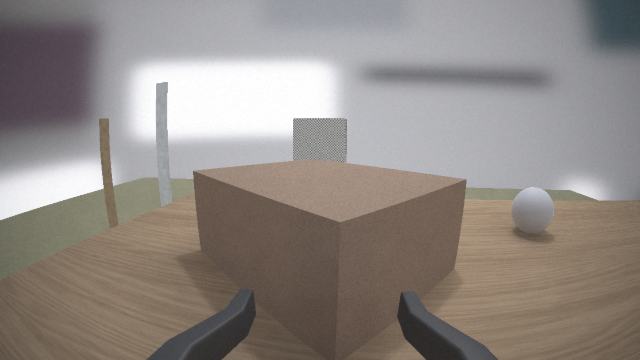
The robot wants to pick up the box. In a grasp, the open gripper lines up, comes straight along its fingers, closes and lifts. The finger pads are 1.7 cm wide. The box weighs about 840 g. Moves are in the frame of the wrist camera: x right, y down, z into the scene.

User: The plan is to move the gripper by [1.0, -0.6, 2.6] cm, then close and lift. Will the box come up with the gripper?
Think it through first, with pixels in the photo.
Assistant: Open fingertips: [280, 277] and [404, 277]
Their height above the table: 4.7 cm
Way in: clear.
The fingers overlap it by 2.5 cm from their tips.
They meet a corner or a slope.
That's too steep for friction to hold.
Answer: No
